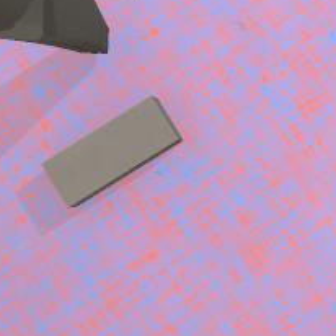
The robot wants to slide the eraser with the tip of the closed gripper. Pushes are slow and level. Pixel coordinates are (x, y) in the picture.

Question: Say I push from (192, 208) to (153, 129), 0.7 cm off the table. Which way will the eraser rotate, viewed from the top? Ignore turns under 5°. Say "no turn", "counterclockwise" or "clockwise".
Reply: counterclockwise
